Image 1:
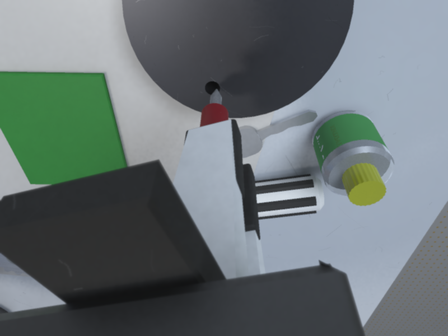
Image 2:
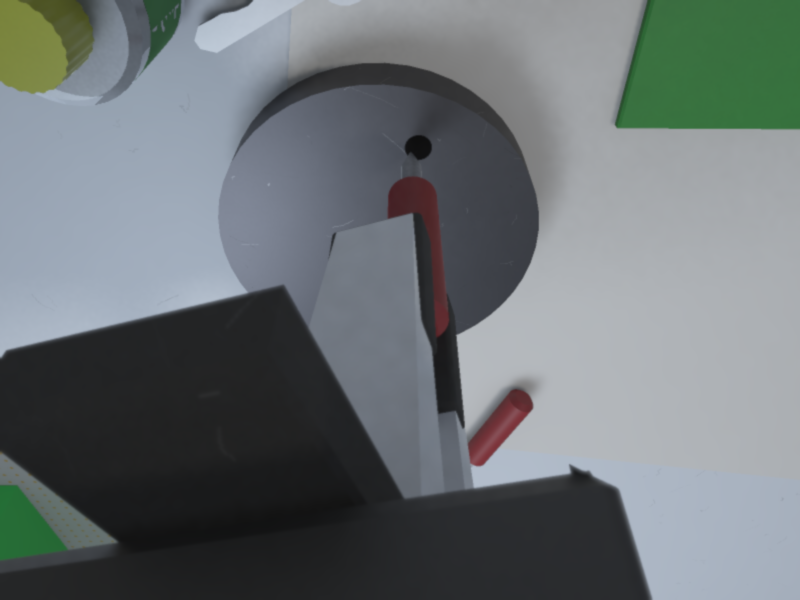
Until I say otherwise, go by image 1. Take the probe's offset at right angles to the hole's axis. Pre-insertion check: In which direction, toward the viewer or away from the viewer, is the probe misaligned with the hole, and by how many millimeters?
Toward the viewer, 0.7 mm

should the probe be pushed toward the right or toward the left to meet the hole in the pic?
toward the left
